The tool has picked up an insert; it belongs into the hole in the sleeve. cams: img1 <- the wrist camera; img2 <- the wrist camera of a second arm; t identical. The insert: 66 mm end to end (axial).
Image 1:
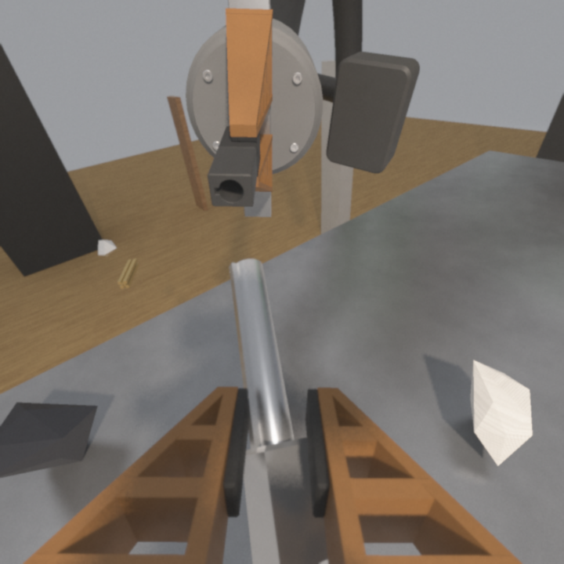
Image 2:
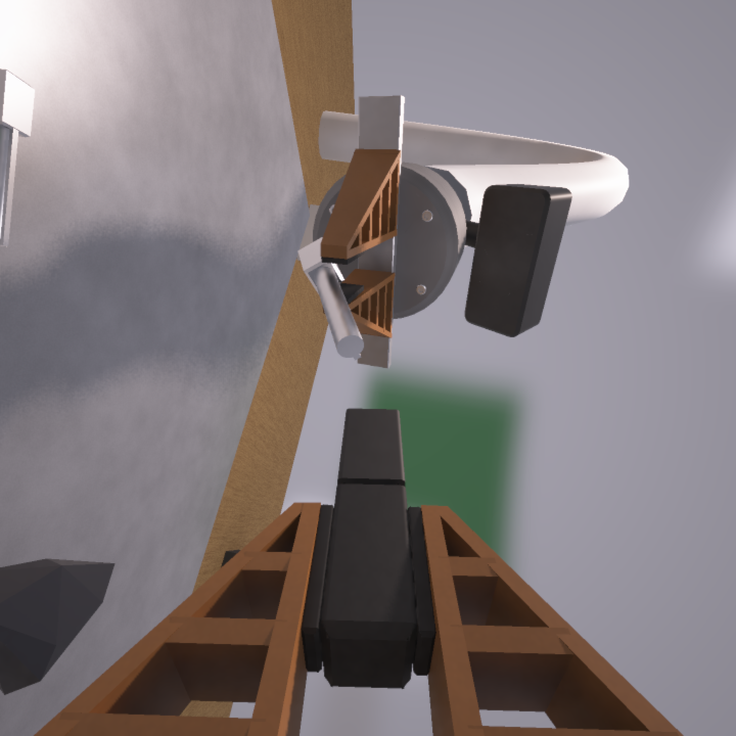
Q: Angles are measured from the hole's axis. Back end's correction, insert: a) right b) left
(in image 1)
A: b

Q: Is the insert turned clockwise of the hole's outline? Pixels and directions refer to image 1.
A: Yes.

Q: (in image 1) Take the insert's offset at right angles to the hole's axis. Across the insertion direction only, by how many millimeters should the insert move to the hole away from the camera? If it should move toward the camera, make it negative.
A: -5.0 mm

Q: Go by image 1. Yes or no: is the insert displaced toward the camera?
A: No

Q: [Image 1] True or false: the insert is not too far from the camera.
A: False

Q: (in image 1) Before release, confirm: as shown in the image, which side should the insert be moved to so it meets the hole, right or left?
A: Left

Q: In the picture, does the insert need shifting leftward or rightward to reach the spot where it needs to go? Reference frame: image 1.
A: It needs shifting leftward.

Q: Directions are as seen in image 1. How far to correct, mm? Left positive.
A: 9.3 mm

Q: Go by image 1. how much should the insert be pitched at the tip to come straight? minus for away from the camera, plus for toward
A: -13°

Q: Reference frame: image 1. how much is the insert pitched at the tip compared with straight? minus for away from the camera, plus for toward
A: +13°

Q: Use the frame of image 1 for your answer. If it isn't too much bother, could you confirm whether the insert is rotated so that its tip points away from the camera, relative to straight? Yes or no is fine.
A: No
